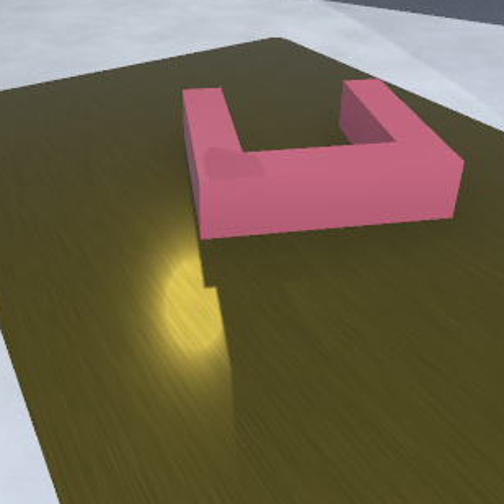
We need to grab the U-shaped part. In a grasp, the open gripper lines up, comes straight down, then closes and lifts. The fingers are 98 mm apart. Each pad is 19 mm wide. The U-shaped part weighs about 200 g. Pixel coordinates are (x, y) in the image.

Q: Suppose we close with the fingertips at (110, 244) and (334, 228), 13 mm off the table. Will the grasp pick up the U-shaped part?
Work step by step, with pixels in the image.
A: Way in: clear.
Between the pads: nothing. They close 7 mm to the side of it.
Answer: No.
